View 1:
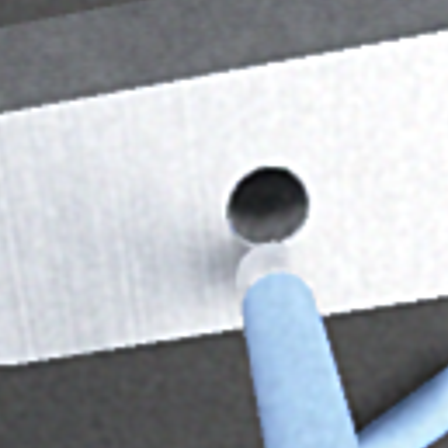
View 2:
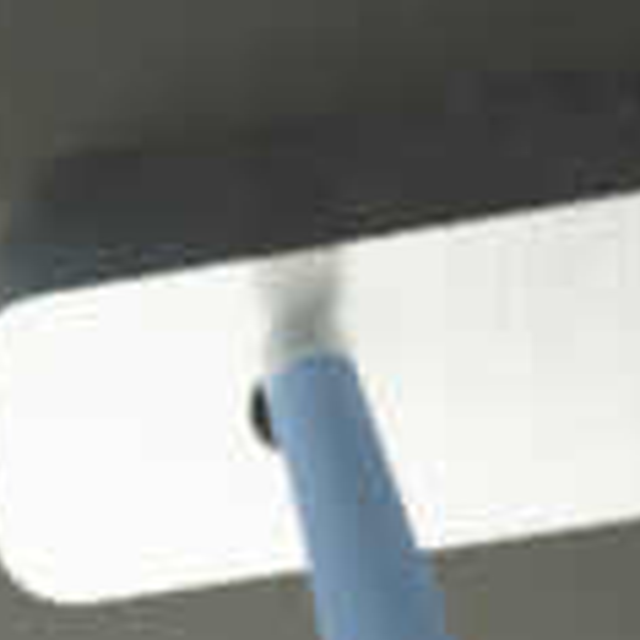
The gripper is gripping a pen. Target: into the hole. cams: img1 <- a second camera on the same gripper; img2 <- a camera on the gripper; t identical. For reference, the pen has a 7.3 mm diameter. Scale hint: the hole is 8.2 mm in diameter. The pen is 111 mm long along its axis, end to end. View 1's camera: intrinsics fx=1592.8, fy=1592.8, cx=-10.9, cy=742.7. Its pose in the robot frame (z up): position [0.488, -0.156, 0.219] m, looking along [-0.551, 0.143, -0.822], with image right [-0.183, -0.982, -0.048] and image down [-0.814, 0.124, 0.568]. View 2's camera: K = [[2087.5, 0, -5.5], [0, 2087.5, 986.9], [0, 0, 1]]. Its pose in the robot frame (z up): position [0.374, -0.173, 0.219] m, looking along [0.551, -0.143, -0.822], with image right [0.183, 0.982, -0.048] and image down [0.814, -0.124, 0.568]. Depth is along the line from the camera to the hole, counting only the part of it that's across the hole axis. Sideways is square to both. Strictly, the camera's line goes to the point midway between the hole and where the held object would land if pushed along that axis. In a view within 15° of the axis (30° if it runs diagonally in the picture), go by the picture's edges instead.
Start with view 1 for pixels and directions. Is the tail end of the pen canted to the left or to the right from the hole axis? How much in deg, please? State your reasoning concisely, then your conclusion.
Leading end at (270, 273)
30 mm back along its center line: (294, 375)
If it were straight, that would be at (302, 381)
The difference has a component of 6.1 px to the left
At about 11.42 px/mm, that's 6.1 / 11.42 = 0.5 mm
Its tail end leans asin(0.5 / 30) = 1° that way, so its leading end points to the right
Final answer: Left, 1°
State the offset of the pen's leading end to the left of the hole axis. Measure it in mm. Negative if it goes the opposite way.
1.8
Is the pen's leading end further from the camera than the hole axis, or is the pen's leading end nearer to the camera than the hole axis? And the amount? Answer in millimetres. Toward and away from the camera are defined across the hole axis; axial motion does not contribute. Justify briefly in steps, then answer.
View 1: leading end at (270, 273), hole at (268, 207)
View 2: leading end at (302, 349), hole at (299, 407)
Let g be the gap along the axis, d the offset away from view 1's camera, and s the offset to the right in view 1
s ≈ -1.8 mm
In view 1 it looks 6.4 mm out along the axis: 0.3 g + 0.95 d + 0.02 s = 6.4
In view 2 it looks -4.4 mm out along the axis: 0.34 g - 0.94 d + 0.1 s = -4.4
Solving: g = 3.4 mm, d = 5.7 mm
Final answer: Further, 5.7 mm
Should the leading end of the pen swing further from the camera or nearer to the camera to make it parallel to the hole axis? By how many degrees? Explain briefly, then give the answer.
If it were straight, the pen would be seen about 19° from end-on
It's seen about 18° from end-on
Its tail end leans 19 - 18 = 1° nearer to the camera, so its leading end points further from the camera
Final answer: Nearer, 1°
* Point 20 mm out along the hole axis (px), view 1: (288, 268)
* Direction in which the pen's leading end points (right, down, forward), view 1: [0.08, -0.55, 0.83]
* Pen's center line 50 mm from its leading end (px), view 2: (382, 623)
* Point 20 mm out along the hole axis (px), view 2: (318, 497)
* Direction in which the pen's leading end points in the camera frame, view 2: [0.02, -0.58, 0.81]
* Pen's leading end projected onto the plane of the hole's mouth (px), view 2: (299, 336)
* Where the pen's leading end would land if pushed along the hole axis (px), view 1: (267, 263)
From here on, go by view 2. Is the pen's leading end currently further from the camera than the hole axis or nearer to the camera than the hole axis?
Nearer
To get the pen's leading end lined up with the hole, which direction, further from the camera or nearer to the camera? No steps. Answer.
Further
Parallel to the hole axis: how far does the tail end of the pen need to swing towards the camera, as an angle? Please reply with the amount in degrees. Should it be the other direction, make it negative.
1
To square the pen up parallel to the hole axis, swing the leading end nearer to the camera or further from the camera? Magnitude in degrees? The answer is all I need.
Further, 1°
